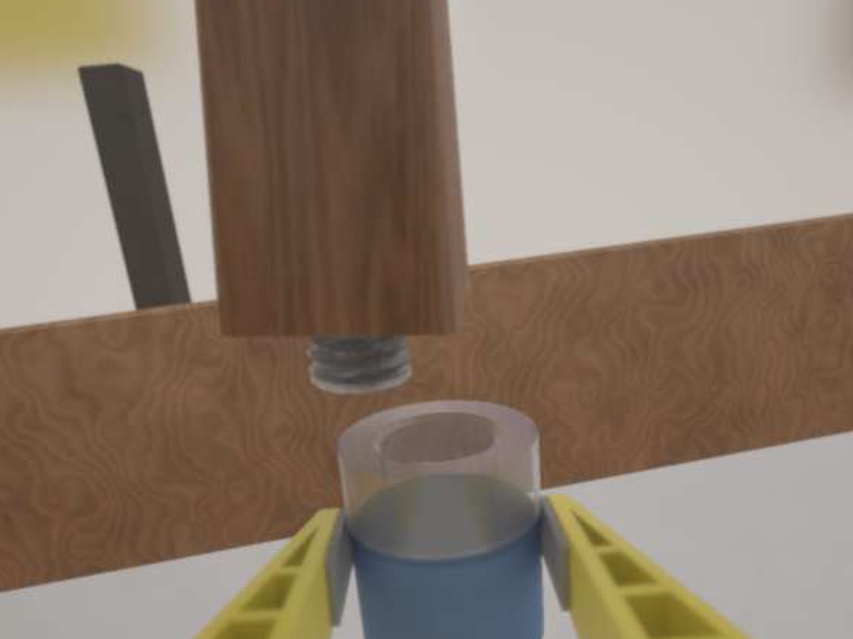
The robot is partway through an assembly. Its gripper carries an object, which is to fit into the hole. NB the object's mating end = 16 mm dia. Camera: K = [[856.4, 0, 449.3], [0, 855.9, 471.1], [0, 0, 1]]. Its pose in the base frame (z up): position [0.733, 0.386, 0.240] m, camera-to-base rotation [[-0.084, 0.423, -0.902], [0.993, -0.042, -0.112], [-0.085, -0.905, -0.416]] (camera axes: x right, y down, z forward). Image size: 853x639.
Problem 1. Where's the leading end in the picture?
(361, 378)
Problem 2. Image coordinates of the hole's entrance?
(437, 435)
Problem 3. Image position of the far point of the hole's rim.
(432, 415)
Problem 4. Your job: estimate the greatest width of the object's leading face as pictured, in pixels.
94 px
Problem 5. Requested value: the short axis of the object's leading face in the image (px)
28 px
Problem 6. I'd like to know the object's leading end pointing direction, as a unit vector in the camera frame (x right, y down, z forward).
[0.03, 0.91, 0.40]
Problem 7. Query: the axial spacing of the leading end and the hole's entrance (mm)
5 mm
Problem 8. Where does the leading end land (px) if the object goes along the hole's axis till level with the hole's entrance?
(364, 407)
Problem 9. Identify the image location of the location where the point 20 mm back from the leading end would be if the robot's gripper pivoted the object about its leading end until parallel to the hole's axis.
(345, 246)
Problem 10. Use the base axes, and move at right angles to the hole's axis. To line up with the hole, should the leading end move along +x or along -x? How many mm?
+x, 12 mm
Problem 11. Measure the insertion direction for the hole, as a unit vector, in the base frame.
[0.00, -0.01, -1.00]
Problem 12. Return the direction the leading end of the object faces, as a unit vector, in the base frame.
[0.02, -0.05, -1.00]
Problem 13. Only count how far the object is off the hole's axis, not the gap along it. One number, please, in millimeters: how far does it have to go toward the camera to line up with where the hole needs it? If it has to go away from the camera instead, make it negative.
+14 mm
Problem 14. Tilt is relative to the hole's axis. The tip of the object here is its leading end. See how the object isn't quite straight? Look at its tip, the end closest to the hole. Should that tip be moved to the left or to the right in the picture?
Right
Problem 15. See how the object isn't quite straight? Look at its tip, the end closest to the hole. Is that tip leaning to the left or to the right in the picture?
Left
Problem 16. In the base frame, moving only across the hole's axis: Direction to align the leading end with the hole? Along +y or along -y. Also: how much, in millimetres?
+y, 13 mm
